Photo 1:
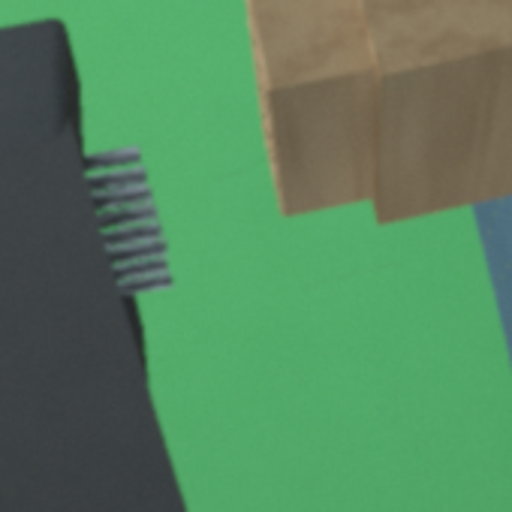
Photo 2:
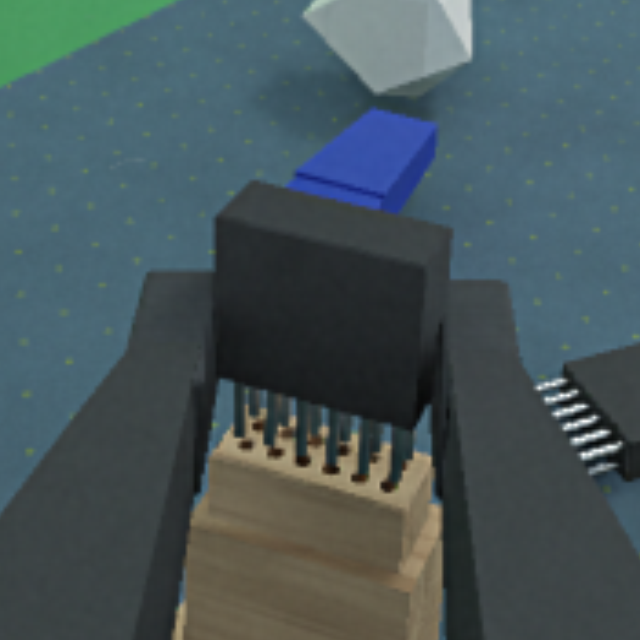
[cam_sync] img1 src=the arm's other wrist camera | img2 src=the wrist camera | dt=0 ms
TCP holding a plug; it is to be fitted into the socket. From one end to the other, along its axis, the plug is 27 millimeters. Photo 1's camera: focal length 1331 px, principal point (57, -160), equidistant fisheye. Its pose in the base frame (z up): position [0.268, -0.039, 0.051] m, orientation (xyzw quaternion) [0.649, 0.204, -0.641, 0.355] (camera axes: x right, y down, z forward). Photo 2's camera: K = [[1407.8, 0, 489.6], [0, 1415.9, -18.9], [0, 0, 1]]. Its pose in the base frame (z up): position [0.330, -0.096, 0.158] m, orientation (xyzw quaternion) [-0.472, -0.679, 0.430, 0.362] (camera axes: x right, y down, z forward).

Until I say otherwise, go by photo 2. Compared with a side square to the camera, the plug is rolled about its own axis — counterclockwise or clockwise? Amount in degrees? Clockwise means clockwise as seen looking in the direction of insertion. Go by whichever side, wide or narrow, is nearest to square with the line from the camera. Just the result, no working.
Clockwise, 21°
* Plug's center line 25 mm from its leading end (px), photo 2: (333, 240)
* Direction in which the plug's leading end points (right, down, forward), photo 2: [-0.09, 0.93, 0.36]
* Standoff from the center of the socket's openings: 10.8 mm
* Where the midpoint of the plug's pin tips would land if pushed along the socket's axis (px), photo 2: (318, 526)
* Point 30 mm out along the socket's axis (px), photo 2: (334, 229)
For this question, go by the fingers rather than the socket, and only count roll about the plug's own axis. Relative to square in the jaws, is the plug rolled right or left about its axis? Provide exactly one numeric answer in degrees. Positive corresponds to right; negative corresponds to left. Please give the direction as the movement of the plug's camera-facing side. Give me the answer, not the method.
-21
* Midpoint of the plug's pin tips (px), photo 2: (322, 445)
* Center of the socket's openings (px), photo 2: (323, 454)
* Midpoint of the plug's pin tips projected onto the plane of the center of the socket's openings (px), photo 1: (284, 195)
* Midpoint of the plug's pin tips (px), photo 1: (157, 220)
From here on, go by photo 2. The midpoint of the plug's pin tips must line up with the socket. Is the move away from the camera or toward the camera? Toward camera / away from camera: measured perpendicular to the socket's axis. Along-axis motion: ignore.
Away
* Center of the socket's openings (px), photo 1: (264, 113)
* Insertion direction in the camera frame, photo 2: [-0.09, 0.93, 0.37]
